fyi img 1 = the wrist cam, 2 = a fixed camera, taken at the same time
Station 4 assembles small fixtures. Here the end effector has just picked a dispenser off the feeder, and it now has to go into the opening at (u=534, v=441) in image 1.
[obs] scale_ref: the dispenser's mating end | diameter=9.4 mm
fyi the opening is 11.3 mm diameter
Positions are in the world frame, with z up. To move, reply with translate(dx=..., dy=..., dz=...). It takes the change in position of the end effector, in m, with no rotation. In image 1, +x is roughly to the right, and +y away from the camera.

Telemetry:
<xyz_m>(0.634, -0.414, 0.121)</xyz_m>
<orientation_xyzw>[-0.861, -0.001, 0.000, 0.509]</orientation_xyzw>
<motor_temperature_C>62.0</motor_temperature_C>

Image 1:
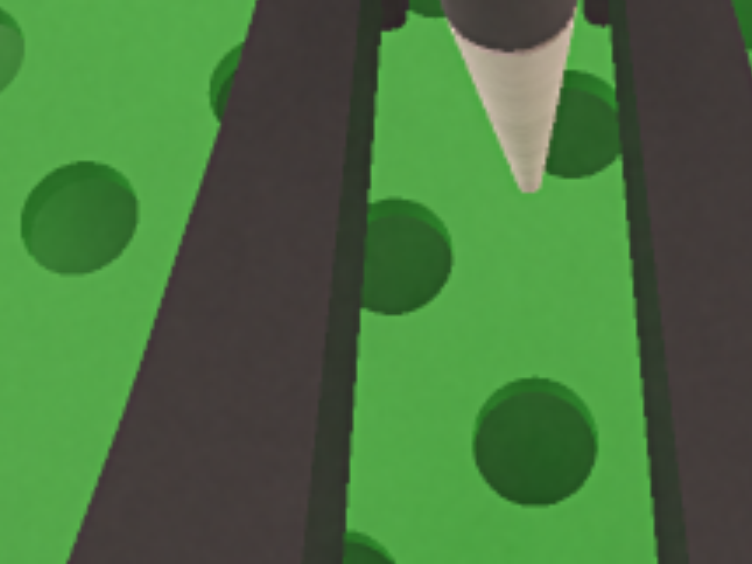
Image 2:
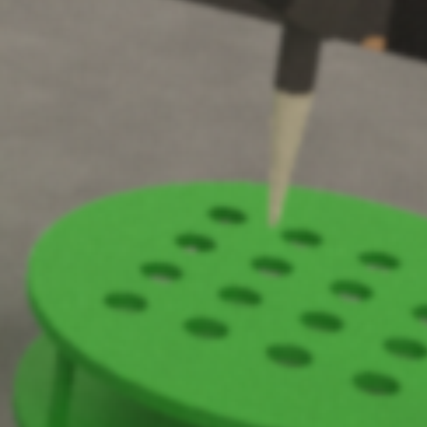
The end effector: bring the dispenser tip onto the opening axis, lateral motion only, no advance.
translate(dx=0.000, dy=-0.014, dz=0.000)
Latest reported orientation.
[-0.861, -0.001, 0.000, 0.509]
